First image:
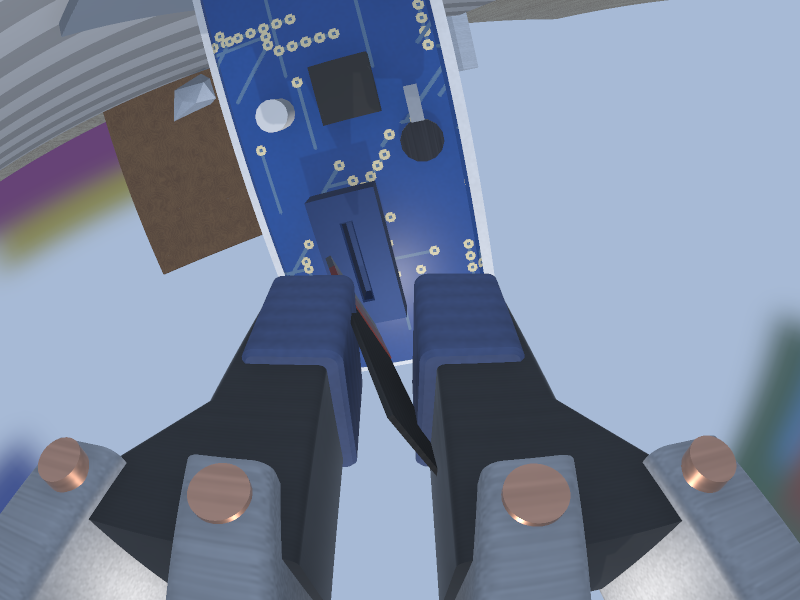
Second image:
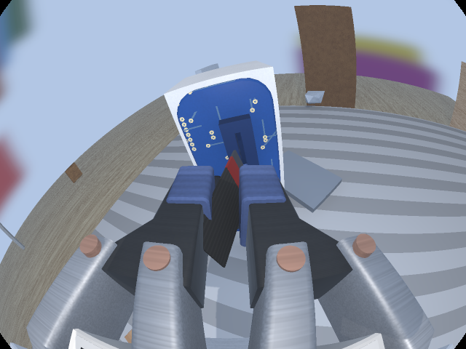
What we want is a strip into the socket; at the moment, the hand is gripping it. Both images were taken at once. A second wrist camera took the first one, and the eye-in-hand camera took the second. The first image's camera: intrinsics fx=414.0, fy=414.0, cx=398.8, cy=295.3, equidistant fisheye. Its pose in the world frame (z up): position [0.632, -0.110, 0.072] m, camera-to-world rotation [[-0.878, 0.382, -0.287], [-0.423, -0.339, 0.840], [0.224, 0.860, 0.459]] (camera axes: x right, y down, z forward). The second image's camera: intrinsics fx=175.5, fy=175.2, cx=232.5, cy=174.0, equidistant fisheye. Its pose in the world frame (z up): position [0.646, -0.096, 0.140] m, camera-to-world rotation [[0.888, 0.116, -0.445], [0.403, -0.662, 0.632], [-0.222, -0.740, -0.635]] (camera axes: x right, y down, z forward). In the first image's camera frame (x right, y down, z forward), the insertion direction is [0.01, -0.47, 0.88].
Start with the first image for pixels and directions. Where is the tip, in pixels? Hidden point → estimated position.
(351, 293)
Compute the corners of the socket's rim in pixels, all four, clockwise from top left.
(341, 224), (351, 222), (373, 299), (364, 300)
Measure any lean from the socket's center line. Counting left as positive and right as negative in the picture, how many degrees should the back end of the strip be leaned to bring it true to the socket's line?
17°
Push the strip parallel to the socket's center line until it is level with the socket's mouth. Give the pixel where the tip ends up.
(359, 263)
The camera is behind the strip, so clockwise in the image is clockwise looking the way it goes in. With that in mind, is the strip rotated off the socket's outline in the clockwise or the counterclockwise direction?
It's rotated off in the counterclockwise direction.
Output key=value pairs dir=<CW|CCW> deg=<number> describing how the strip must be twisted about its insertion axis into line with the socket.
dir=CW deg=14
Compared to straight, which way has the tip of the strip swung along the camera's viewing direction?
Away from the camera
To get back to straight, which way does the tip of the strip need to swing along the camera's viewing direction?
Toward the camera
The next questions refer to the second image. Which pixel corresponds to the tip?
(243, 166)
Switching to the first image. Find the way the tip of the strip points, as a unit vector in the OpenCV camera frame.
[-0.29, -0.44, 0.85]
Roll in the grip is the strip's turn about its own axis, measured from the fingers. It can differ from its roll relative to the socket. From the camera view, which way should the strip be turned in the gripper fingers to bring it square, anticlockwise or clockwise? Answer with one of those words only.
clockwise
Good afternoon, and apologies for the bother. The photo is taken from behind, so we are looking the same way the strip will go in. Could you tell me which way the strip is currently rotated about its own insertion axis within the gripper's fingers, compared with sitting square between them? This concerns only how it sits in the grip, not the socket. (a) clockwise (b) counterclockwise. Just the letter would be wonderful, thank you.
b
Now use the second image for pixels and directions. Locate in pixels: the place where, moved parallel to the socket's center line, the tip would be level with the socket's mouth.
(240, 149)
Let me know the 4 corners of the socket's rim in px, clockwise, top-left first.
(235, 134), (239, 133), (246, 164), (242, 164)
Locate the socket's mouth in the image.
(241, 149)
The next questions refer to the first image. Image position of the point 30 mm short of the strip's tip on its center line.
(409, 423)
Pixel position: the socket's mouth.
(357, 263)
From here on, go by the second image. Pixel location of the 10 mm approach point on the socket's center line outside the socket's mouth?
(243, 164)
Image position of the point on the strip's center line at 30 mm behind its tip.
(216, 238)
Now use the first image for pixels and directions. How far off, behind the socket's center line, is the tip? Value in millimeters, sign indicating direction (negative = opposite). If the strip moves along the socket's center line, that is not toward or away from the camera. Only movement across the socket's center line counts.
0.0
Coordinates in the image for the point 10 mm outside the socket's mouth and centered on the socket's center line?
(351, 288)
